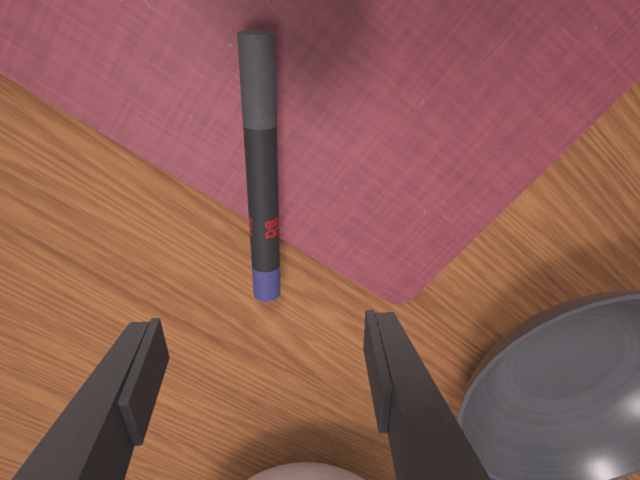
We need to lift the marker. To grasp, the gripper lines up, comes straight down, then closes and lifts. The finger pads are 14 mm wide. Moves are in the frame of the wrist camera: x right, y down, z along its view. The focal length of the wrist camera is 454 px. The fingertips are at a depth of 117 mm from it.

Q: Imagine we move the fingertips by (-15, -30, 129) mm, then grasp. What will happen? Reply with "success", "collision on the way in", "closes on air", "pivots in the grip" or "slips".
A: success
